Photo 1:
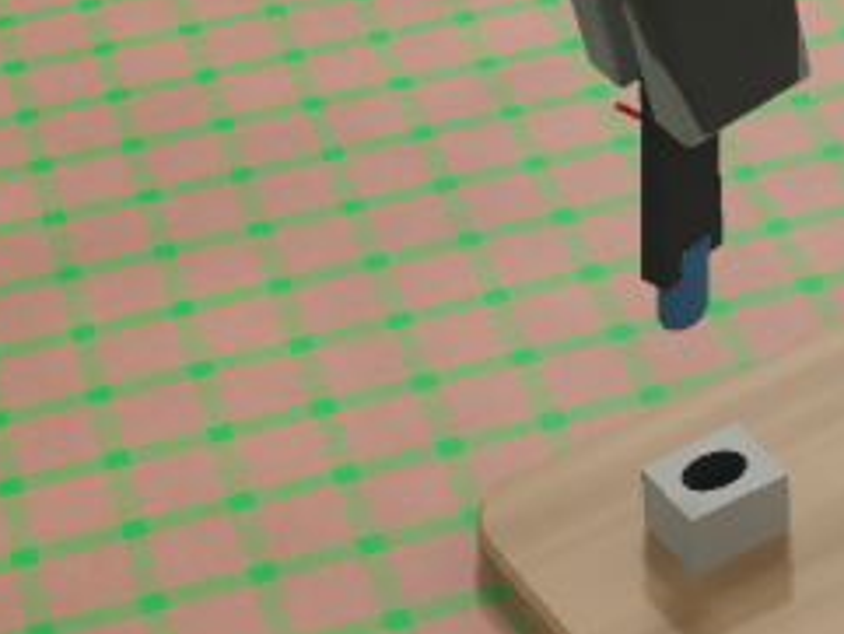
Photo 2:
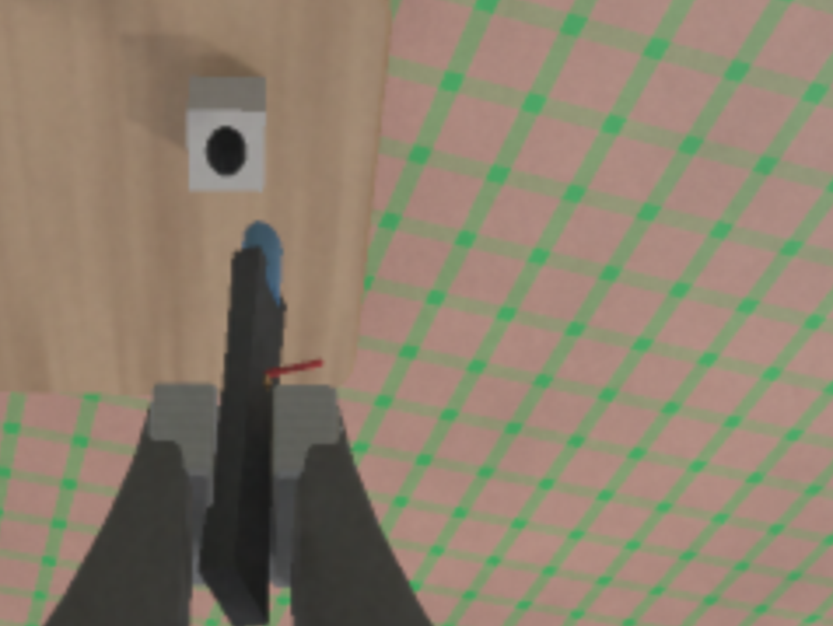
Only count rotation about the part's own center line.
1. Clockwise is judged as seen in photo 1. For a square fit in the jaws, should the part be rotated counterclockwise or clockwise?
clockwise
